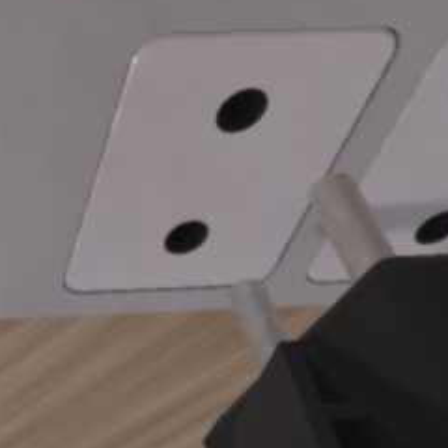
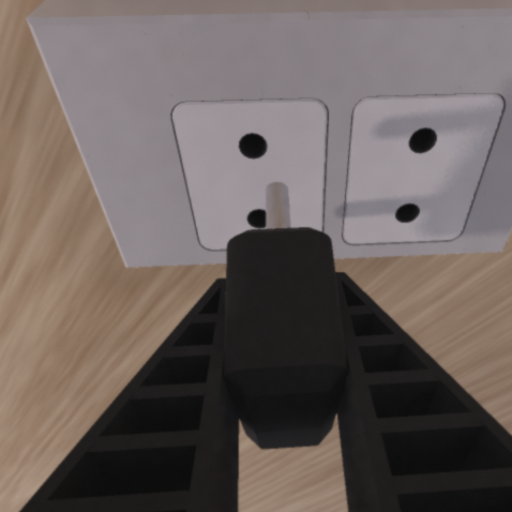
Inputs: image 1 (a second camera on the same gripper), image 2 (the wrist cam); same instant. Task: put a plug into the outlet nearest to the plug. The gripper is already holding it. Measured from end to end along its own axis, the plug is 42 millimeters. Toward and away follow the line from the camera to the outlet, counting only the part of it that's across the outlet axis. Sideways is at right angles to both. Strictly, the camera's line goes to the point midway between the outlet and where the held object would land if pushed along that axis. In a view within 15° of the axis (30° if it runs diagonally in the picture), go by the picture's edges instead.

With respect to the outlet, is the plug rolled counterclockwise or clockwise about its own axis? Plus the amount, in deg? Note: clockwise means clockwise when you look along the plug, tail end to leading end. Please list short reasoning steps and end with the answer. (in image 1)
Across its leading end, its midline runs from (265, 240) to (299, 238)
Matched to the outlet, that would run from (265, 240) to (299, 238)
So it's rolled about 0°
Final answer: 0°
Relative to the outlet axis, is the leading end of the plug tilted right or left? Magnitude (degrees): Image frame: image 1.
right, 8°
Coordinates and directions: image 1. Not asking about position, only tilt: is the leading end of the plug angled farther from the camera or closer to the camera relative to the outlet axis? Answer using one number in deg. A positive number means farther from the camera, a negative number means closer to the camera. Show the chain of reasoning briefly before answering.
If it were straight, the plug would be seen about 50° from end-on
It's seen about 59° from end-on
Its tail end leans 59 - 50 = 9° farther from the camera, so its leading end points closer to the camera
Final answer: -9
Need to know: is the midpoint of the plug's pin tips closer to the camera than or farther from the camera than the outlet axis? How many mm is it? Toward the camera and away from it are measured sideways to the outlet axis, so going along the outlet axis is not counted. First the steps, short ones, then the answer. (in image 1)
Image 1: leading end at (282, 239), outlet at (212, 178)
Image 2: leading end at (278, 220), outlet at (256, 185)
Let g be the gap along the axis, d the offset away from image 1's camera, and s the offset to the right in image 1
s ≈ 2.4 mm
In image 1 it looks 10.6 mm out along the axis: 0.7 g + 0.71 d - 0.01 s = 10.6
In image 2 it looks 4.6 mm across the axis (right is positive): 0.76 d + 0.65 s = 4.6
Solving: g = 11.1 mm, d = 4.0 mm
Final answer: farther, 4.0 mm
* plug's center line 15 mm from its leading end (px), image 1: (333, 346)
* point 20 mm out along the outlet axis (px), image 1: (285, 284)
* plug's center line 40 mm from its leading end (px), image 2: (288, 412)
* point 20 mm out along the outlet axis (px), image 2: (255, 245)
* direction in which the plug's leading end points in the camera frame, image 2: [-0.07, -0.86, 0.51]
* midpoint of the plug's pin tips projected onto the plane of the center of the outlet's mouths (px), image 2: (277, 189)
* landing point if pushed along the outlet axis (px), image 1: (243, 185)
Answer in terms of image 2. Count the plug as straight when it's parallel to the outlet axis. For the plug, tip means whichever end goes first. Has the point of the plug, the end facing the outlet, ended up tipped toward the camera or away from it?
Toward the camera
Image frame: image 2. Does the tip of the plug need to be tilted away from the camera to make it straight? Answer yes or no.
yes
